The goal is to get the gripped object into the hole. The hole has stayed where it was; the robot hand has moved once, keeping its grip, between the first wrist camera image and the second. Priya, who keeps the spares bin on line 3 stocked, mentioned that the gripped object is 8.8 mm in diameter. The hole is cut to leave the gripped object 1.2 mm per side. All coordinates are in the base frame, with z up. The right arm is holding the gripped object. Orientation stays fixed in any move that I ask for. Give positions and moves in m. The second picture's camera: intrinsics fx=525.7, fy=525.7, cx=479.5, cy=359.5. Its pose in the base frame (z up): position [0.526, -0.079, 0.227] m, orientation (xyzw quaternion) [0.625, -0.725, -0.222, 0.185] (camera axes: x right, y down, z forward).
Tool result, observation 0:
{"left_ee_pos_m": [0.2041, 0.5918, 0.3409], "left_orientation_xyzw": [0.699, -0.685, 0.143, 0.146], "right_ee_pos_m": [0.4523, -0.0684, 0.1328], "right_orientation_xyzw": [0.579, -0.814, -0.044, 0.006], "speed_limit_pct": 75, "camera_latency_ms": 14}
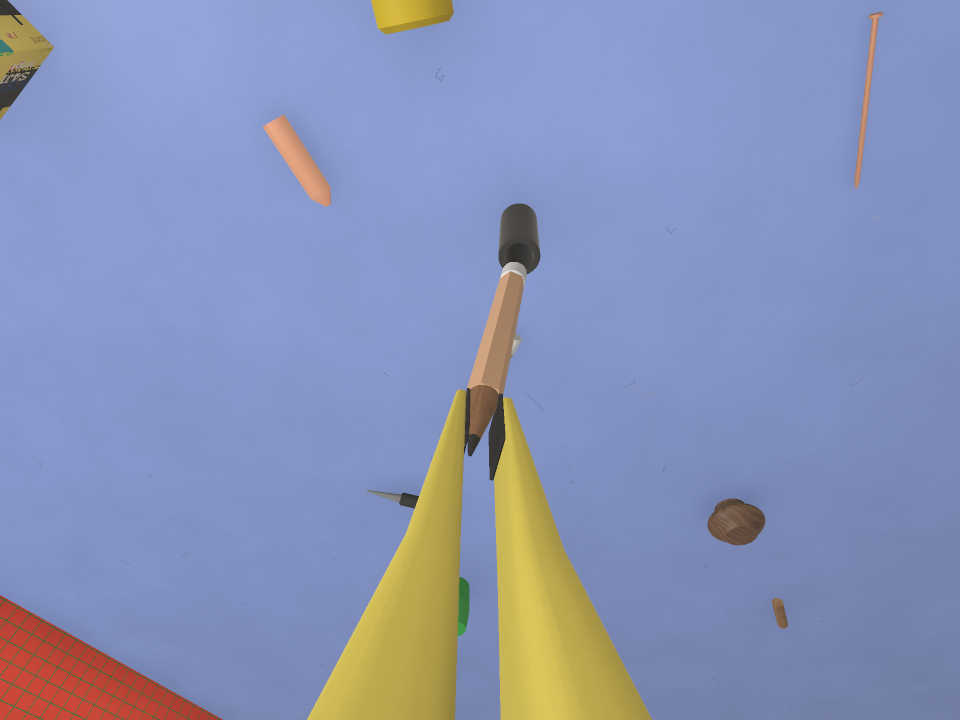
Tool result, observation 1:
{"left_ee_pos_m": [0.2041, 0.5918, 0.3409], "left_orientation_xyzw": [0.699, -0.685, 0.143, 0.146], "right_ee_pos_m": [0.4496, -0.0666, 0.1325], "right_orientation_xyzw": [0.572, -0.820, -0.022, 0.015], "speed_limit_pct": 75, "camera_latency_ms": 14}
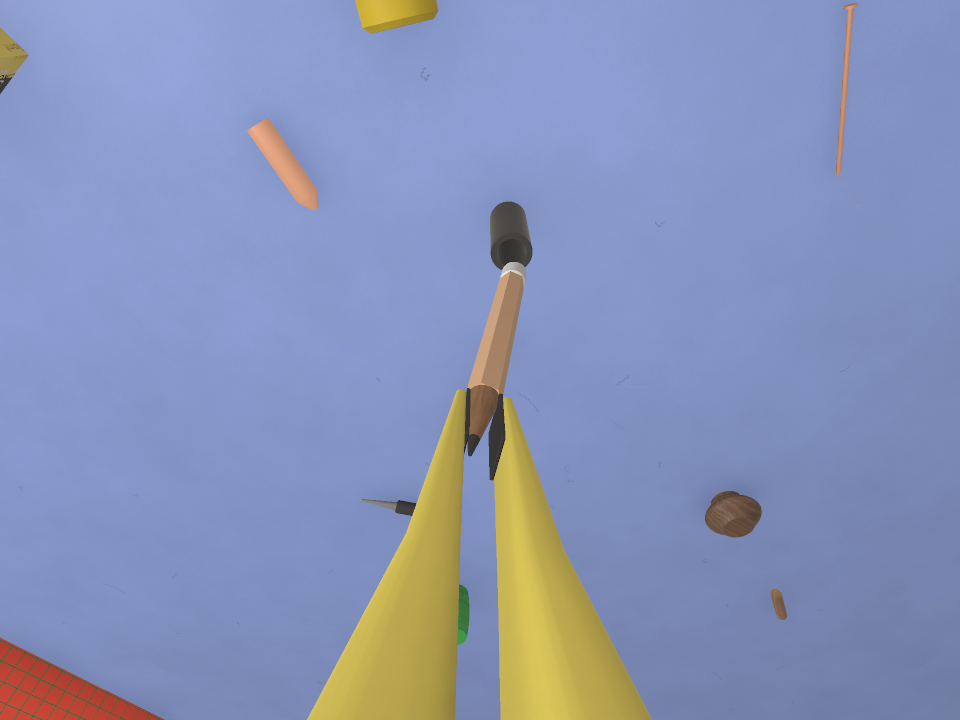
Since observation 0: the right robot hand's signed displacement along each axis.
[-0.0027, 0.0018, -0.0003]

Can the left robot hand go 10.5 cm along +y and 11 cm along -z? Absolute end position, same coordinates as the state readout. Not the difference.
[0.2041, 0.6968, 0.2309]

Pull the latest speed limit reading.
75%

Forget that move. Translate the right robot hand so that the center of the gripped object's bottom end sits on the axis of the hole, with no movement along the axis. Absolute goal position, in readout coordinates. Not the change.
[0.4506, -0.0663, 0.1325]
